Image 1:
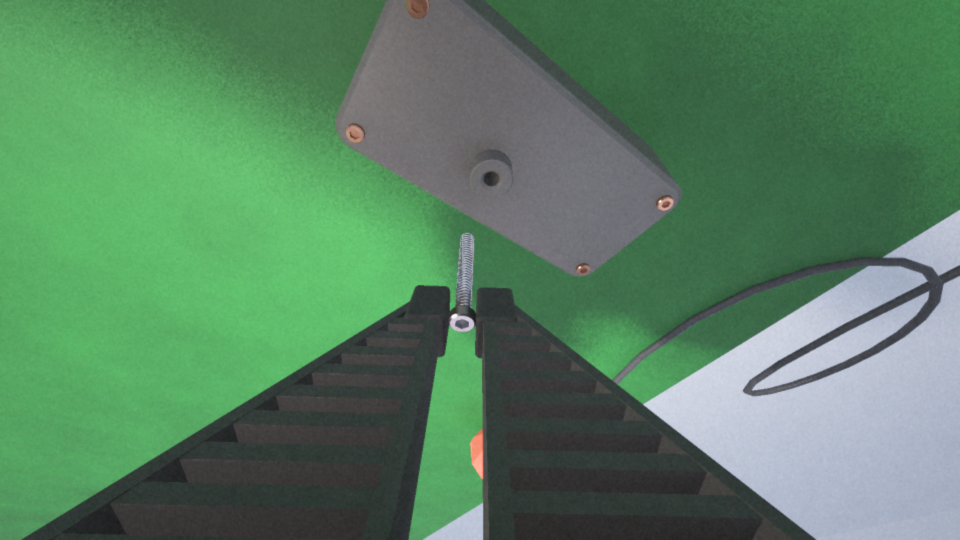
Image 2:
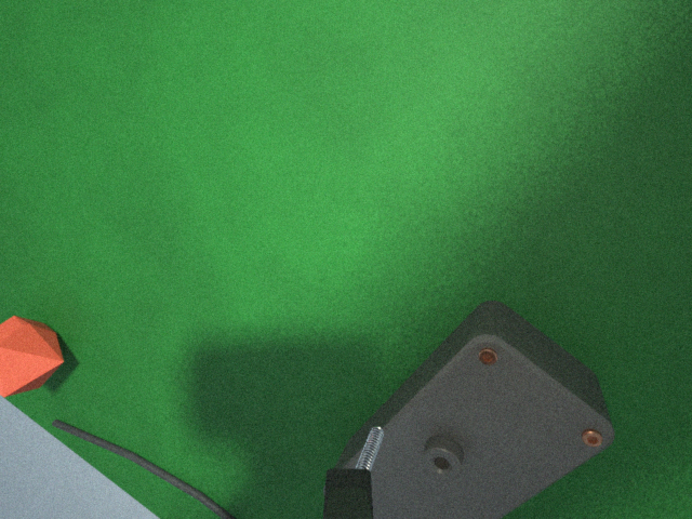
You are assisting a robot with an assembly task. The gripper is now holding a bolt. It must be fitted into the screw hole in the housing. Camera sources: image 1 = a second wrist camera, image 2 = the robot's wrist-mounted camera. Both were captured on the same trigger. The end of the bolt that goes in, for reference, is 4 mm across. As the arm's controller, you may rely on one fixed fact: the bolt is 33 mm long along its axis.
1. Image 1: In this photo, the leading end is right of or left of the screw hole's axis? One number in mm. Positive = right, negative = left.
-6.6

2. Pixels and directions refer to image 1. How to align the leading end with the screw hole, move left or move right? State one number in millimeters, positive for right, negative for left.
6.6

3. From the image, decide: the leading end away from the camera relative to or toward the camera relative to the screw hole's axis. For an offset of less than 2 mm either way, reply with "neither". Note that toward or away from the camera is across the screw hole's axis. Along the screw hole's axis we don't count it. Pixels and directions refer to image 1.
Away

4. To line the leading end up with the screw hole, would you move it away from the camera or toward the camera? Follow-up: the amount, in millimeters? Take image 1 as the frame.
Toward, 18.4 mm

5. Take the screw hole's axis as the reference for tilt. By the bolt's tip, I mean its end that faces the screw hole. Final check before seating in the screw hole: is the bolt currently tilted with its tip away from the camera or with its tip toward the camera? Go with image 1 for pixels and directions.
It is tilted with its tip 2° away from the camera.

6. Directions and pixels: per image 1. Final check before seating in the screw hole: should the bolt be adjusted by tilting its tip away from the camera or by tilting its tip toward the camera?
It should be adjusted by tilting its tip 2° toward the camera.

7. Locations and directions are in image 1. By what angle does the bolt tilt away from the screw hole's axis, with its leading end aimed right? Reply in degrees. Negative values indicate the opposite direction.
1

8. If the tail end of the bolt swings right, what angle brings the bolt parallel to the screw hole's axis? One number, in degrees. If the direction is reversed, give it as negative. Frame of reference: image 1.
1
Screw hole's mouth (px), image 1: (491,180)
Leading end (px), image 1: (467,237)
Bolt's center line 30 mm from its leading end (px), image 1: (462,315)
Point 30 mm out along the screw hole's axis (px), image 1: (495,258)
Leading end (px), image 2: (377,431)
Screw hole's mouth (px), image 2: (441,465)
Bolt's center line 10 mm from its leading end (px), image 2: (368,456)
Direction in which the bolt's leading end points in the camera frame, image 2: [0.33, -0.28, 0.90]
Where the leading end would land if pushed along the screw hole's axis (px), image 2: (378,431)
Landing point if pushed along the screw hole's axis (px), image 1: (467,237)

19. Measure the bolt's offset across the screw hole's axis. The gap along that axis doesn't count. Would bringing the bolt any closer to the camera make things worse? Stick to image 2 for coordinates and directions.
Yes
